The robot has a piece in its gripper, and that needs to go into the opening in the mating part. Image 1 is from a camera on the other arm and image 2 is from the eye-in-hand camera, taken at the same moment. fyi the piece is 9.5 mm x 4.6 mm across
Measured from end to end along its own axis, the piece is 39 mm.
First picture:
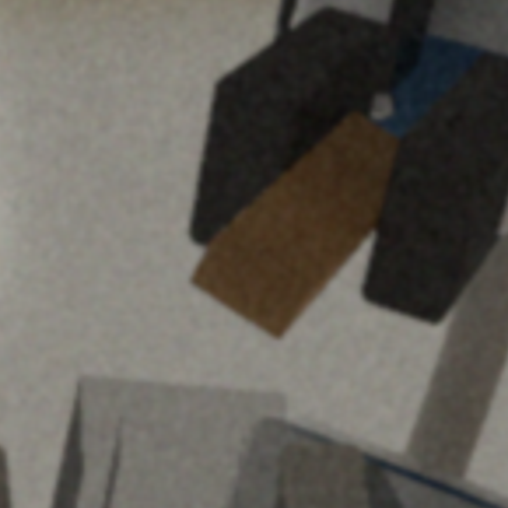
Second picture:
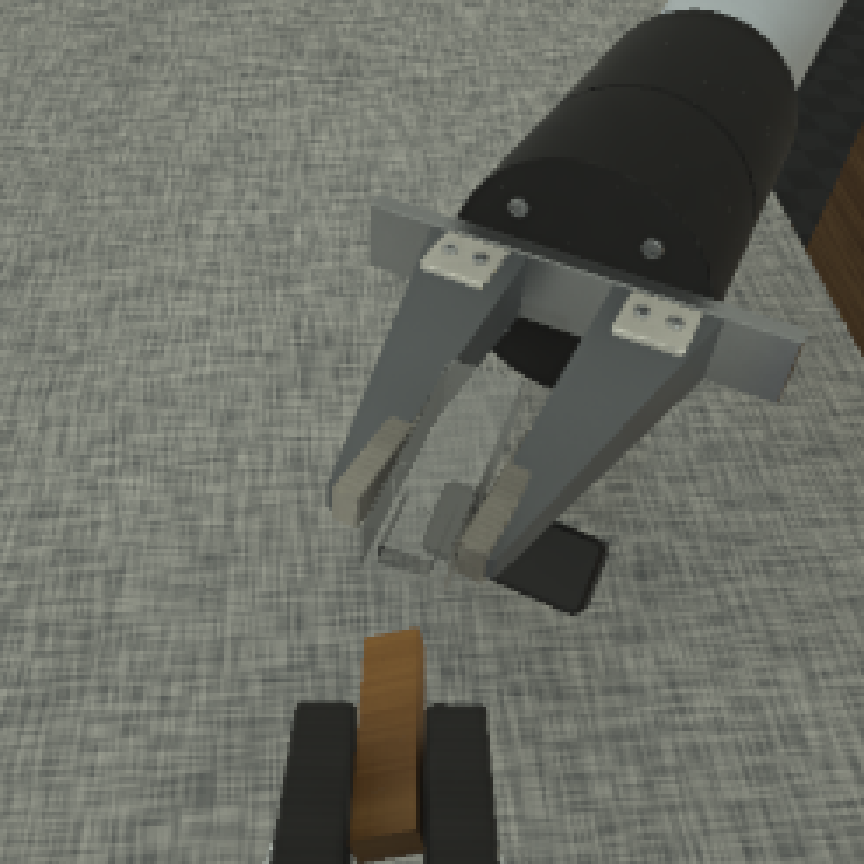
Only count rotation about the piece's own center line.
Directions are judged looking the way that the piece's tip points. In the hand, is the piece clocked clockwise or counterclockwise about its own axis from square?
Counterclockwise
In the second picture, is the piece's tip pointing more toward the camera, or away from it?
Away
